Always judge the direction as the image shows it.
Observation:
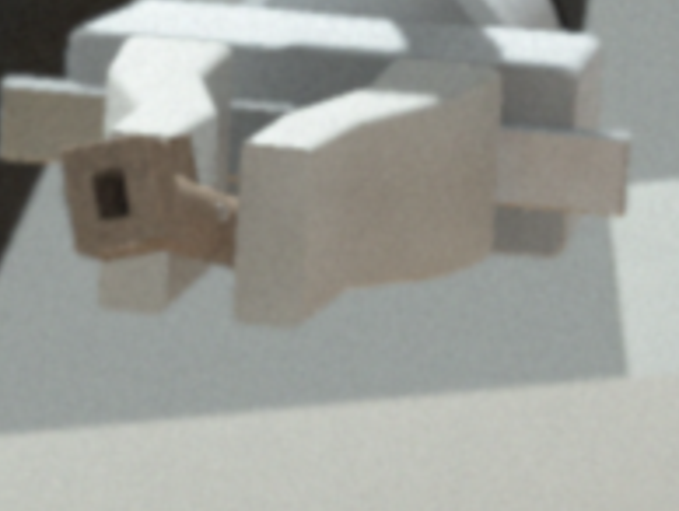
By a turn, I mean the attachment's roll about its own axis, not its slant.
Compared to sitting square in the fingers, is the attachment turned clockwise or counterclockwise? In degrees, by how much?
16° counterclockwise
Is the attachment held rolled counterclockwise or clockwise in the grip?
Counterclockwise
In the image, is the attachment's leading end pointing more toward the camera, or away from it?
Toward
